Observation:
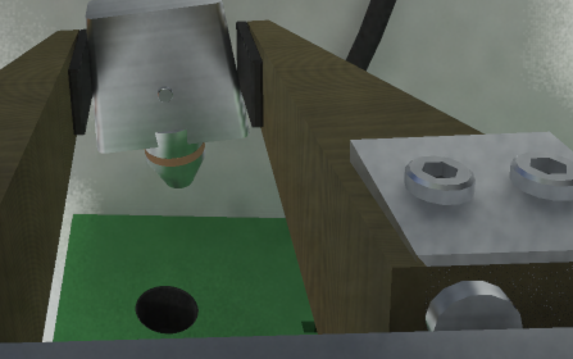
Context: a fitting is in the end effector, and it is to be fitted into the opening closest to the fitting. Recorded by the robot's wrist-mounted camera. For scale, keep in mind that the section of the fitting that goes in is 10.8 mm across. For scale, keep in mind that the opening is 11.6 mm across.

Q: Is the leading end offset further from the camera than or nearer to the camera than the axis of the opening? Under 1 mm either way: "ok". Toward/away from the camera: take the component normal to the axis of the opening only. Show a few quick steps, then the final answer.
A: Leading end at (179, 179), opening at (166, 308)
Gap along the axis ≈ 28.2 mm
Pushed straight in, it lands at (175, 300)
Its miss has a component of 8.5 px further from the camera
Scale that way ≈ 3.85 px/mm
Offset = 8.5 / 3.85 = 2.2 mm
Final answer: further

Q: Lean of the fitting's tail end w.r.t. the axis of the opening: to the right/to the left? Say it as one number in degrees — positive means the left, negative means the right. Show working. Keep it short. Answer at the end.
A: Leading end at (179, 179)
30 mm back along its center line: (157, 33)
If it were straight, that would be at (184, 28)
The difference has a component of 26.4 px to the left
At about 5.98 px/mm, that's 26.4 / 5.98 = 4.4 mm
Its tail end leans asin(4.4 / 30) = 8° that way, so its leading end points to the right
Final answer: +8

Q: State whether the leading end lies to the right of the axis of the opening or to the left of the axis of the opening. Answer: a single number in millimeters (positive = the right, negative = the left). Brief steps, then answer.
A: Leading end at (179, 179), opening at (166, 308)
Gap along the axis ≈ 28.2 mm
Pushed straight in, it lands at (175, 300)
Its miss has a component of 8.6 px to the right
Scale that way ≈ 5.12 px/mm
Offset = 8.6 / 5.12 = 1.7 mm
Final answer: +1.7

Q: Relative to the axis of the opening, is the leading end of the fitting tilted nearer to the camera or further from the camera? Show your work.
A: If it were straight, the fitting would be seen about 55° from end-on
It's seen about 52° from end-on
Its tail end leans 55 - 52 = 3° nearer to the camera, so its leading end points further from the camera
Final answer: further

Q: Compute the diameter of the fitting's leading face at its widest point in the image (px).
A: 28

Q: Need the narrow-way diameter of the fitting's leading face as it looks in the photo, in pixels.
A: 18

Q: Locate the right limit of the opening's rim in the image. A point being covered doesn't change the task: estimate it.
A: (196, 310)

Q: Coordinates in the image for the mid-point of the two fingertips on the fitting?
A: (164, 53)
